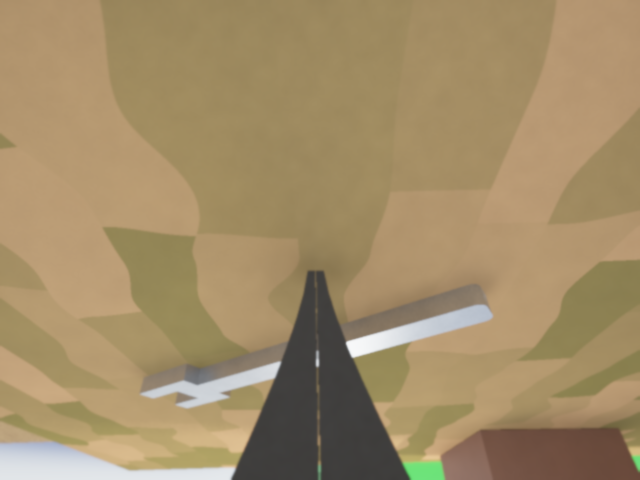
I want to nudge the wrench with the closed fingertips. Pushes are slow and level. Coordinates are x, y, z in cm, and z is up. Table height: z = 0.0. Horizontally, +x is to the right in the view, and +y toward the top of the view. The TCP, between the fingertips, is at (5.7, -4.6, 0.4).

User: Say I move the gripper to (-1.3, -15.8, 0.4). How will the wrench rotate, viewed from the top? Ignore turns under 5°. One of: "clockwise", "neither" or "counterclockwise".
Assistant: counterclockwise

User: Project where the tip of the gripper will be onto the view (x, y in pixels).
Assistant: (190, 395)

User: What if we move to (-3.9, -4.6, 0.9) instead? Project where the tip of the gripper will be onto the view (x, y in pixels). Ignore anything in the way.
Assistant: (15, 301)

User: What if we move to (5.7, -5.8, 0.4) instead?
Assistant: (316, 301)
